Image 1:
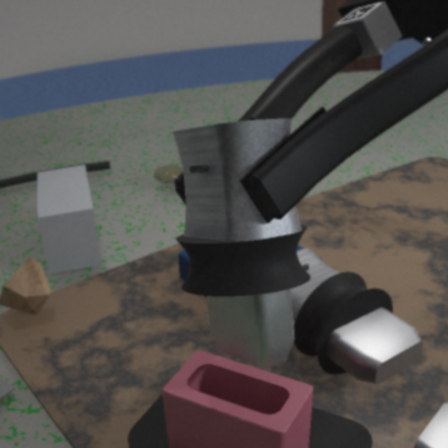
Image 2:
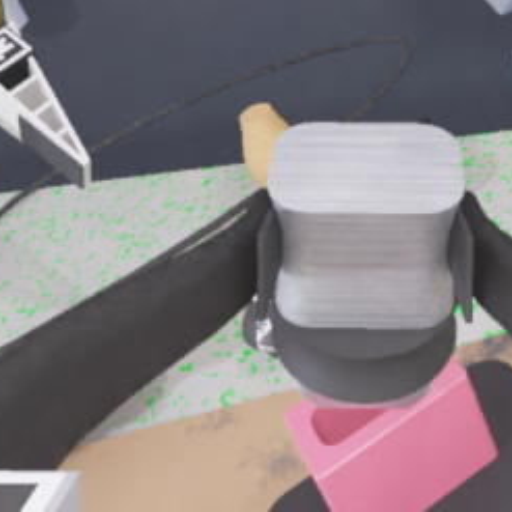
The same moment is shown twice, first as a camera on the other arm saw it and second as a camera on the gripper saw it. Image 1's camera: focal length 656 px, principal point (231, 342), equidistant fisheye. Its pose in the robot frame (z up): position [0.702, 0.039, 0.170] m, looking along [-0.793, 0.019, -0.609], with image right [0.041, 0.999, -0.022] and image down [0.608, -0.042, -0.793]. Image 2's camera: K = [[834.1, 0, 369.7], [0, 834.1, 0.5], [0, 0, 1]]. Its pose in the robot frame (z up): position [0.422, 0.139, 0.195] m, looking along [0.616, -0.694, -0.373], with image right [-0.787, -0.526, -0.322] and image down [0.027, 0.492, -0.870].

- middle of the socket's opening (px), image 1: (237, 388)
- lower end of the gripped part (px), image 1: (252, 354)
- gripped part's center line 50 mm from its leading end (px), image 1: (236, 190)
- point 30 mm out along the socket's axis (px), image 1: (235, 308)
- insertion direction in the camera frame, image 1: [0.02, 0.79, 0.61]
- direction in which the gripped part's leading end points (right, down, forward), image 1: [0.10, 0.95, 0.29]
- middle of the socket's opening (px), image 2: (373, 393)
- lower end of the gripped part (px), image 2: (363, 387)
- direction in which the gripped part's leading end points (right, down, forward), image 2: [-0.01, 0.85, 0.52]
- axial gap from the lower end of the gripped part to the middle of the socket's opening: 9 mm
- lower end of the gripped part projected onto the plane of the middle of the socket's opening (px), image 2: (376, 415)
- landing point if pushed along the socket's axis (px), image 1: (252, 378)

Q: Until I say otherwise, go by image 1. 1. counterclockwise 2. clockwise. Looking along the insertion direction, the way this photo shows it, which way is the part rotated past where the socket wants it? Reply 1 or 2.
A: 2

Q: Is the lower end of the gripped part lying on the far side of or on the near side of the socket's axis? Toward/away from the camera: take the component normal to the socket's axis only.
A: far side

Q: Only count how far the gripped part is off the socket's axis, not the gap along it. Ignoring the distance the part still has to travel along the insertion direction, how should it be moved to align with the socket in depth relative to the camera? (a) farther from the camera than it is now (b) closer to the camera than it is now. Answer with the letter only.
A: b

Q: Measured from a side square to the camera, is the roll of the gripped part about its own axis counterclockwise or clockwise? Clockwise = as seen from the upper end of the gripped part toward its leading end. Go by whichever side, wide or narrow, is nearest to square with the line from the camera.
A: counterclockwise

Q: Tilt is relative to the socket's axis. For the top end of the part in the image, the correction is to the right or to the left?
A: right

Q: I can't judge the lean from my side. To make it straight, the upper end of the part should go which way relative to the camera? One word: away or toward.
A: toward

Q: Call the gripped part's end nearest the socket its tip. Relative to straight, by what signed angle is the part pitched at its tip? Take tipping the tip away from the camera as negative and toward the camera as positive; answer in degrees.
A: +21°
